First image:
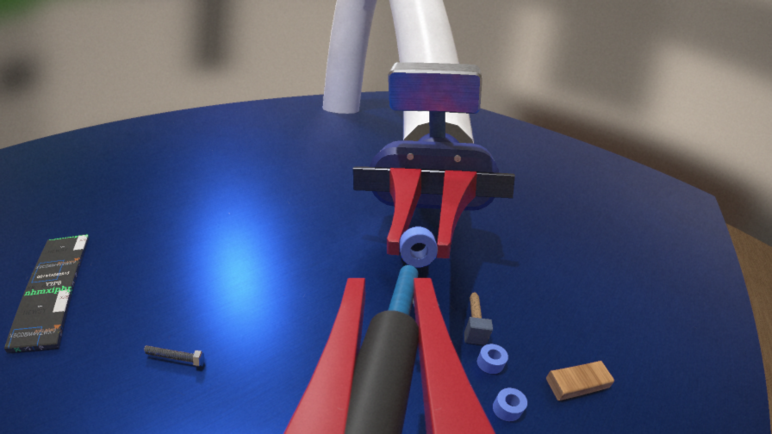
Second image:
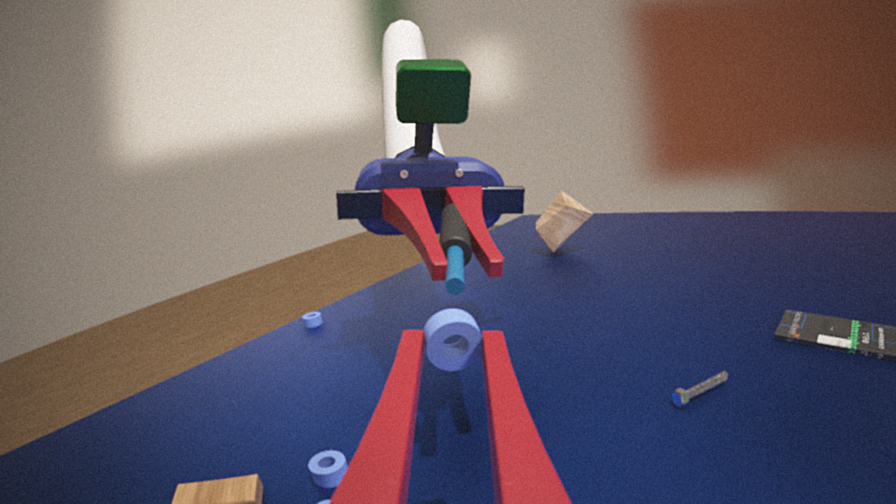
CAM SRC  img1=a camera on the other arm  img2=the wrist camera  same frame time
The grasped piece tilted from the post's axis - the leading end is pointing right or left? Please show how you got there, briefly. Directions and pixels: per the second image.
Leading end at (450, 332)
10 mm back along its center line: (456, 350)
If it were straight, that would be at (449, 351)
The difference has a component of 7.2 px right
At about 3.72 px/mm, that's 7.2 / 3.72 = 1.9 mm
Its tail end leans asin(1.9 / 10) = 11° that way, so its leading end points left
So: left
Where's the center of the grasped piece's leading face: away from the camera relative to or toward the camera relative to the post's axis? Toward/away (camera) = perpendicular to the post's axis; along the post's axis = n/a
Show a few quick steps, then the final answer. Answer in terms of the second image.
The second image: leading end at (450, 332), post at (454, 286)
The first image: leading end at (419, 251), post at (408, 273)
Let g be the gap along the axis, d the offset away from the second image's camera, and s the offset to the right in the second image
s ≈ -1.3 mm
In the second image it looks 13.4 mm out along the axis: 0.4 g + 0.92 d + 0.01 s = 13.4
In the first image it looks 10.2 mm out along the axis: 0.49 g - 0.86 d - 0.17 s = 10.2
Solving: g = 26.1 mm, d = 3.2 mm
So: away
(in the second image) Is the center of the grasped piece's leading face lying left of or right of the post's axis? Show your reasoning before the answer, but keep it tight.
Leading end at (450, 332), post at (454, 286)
Gap along the axis ≈ 26.1 mm
Pushed straight on, it lands at (450, 295)
Its miss has a component of 3.8 px left
Scale that way ≈ 2.93 px/mm
Offset = 3.8 / 2.93 = 1.3 mm
So: left
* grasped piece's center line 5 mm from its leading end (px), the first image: (418, 246)
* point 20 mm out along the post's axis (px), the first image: (414, 250)
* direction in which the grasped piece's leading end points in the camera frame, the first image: [0.03, 0.33, -0.94]
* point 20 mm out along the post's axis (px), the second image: (454, 313)
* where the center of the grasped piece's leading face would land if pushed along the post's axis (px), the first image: (412, 281)
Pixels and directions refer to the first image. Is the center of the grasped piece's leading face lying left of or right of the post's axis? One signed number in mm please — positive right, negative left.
1.9
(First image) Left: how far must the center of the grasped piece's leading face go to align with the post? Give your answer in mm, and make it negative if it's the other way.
1.9
